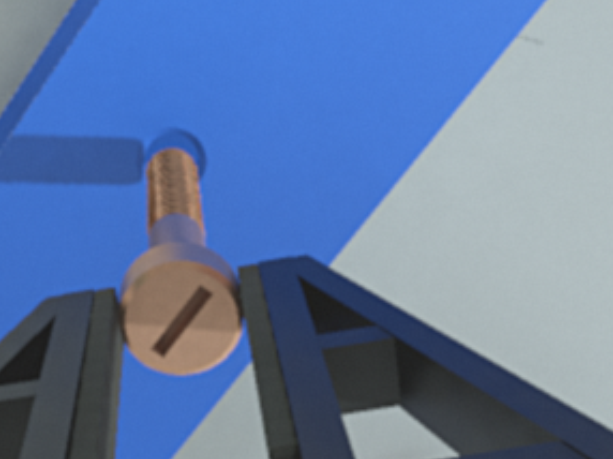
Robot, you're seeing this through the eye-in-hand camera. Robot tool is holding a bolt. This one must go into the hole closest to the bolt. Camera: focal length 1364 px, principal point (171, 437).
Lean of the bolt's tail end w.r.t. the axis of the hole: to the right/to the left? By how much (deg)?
left, 0.1 degrees

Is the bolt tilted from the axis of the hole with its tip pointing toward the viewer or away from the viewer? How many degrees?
0.0 degrees
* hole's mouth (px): (171, 161)
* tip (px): (171, 171)
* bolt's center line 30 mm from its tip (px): (179, 297)
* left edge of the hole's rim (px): (144, 163)
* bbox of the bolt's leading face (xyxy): [146, 147, 196, 195]
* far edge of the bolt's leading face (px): (173, 195)
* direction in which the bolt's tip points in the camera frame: [-0.02, -0.50, 0.87]

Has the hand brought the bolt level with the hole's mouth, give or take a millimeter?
no
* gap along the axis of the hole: 2.9 mm
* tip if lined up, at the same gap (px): (172, 171)
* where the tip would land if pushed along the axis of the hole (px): (170, 162)
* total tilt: 0.1 degrees
